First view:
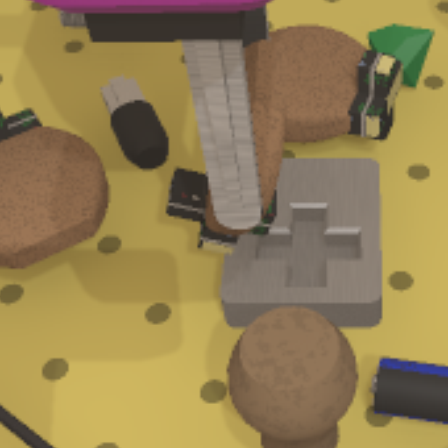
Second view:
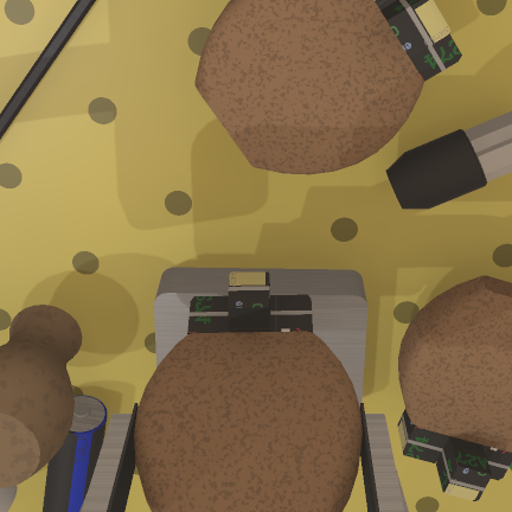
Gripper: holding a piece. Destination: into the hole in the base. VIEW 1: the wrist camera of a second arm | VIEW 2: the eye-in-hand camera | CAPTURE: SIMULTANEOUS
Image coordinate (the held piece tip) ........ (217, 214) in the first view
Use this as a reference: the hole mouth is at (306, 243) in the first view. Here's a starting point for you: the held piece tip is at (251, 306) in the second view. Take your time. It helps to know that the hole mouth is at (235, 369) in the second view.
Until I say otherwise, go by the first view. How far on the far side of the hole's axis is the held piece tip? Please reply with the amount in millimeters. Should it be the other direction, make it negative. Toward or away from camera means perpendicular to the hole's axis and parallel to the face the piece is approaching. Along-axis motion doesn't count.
8.5
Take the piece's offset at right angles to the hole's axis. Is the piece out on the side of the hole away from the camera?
Yes
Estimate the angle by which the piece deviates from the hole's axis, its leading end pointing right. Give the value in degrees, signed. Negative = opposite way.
-21
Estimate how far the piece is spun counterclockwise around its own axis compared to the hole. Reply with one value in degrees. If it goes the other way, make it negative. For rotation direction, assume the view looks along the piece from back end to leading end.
2
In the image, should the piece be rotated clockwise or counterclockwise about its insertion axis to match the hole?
clockwise
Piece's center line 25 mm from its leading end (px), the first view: (241, 152)
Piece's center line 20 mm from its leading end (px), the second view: (250, 385)
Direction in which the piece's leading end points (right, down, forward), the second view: [-0.01, -0.64, 0.77]
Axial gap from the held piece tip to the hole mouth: 7.7 mm
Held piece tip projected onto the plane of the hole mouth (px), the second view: (252, 287)
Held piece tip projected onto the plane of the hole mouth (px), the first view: (220, 232)
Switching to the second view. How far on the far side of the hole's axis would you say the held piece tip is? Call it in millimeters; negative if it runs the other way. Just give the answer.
-24.8
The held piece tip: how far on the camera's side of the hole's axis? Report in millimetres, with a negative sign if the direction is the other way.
24.8
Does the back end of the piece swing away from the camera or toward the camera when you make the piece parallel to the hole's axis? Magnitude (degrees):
Toward, 21°
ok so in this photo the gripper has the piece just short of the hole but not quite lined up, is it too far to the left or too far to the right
too far to the right
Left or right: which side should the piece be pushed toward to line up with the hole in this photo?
left
